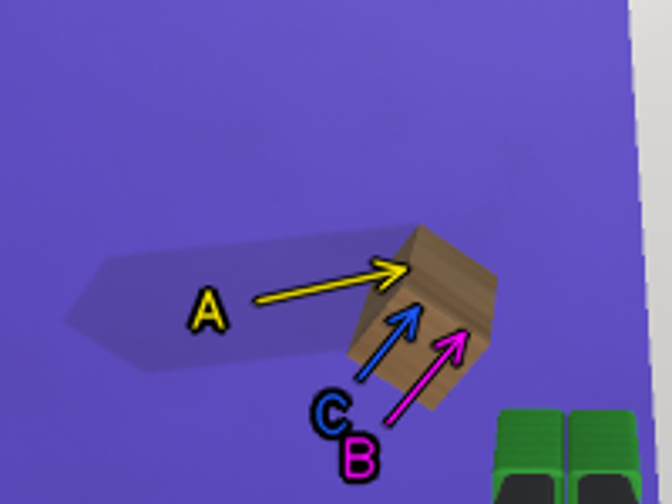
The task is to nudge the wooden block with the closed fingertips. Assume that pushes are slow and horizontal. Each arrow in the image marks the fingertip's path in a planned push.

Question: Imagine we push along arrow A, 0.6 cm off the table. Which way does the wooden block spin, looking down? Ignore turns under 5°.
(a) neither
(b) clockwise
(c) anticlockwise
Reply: b
